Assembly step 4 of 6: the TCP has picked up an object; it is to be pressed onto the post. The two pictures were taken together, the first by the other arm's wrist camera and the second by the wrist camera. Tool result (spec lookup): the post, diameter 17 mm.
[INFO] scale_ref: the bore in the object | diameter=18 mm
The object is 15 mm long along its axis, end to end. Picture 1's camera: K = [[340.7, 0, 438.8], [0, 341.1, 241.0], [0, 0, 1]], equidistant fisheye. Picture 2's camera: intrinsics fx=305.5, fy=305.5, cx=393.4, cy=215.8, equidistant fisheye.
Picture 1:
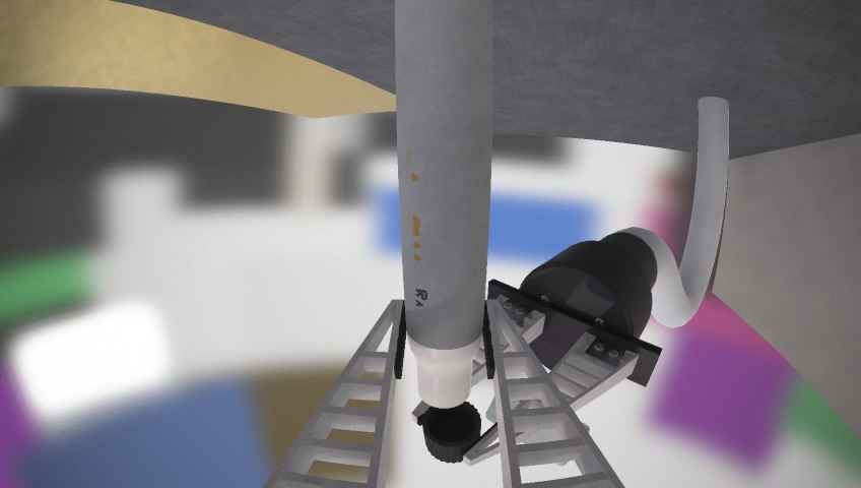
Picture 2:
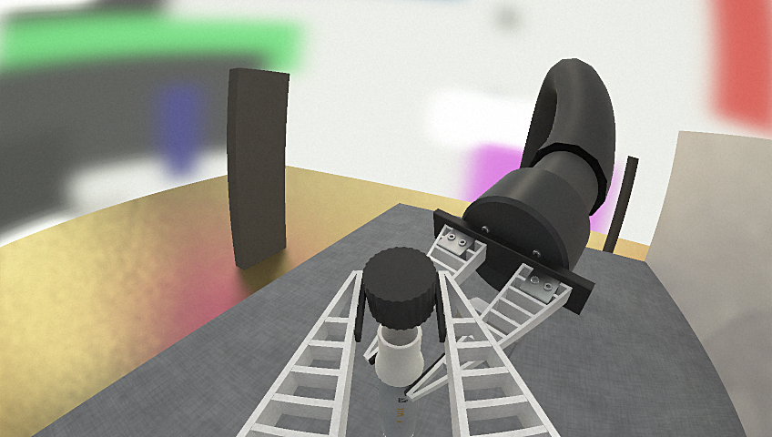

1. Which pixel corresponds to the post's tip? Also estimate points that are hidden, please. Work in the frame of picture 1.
[444, 389]

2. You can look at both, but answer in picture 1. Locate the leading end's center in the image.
[451, 421]

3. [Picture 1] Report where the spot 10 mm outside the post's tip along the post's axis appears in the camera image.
[444, 408]

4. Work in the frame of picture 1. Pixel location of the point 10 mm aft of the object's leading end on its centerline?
[452, 433]

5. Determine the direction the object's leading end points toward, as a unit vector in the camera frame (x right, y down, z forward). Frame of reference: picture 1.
[-0.05, -0.87, -0.49]

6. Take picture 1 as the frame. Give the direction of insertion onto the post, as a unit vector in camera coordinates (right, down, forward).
[-0.01, -0.93, -0.38]

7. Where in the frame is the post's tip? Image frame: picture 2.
[399, 331]

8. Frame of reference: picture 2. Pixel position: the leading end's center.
[401, 302]

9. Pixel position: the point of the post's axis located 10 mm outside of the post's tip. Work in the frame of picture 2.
[399, 314]

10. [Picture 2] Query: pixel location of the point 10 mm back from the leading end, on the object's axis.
[400, 283]

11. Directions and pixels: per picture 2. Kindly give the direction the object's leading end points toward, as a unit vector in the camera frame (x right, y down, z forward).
[0.08, 0.79, 0.61]

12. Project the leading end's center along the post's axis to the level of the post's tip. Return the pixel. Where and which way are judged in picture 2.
[401, 337]

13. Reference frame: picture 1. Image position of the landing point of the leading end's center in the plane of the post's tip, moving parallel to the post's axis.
[452, 385]

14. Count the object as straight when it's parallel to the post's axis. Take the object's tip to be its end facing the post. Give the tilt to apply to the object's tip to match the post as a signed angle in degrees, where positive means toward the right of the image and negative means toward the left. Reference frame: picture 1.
+2°

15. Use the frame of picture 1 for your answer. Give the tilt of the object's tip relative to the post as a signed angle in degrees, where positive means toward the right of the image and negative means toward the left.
-2°

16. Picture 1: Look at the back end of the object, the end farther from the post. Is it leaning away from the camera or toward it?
Away

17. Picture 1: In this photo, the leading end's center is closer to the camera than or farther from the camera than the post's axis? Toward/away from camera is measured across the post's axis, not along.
farther

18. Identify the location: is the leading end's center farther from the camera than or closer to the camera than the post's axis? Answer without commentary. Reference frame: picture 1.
farther

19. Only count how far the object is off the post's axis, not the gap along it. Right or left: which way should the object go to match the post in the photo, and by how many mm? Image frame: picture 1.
Left, 2.7 mm

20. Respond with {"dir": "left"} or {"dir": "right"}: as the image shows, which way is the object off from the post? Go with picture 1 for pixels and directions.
{"dir": "right"}

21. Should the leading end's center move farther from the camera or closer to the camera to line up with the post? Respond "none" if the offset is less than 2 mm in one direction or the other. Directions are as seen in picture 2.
farther

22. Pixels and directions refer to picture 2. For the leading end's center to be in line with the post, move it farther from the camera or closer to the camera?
farther
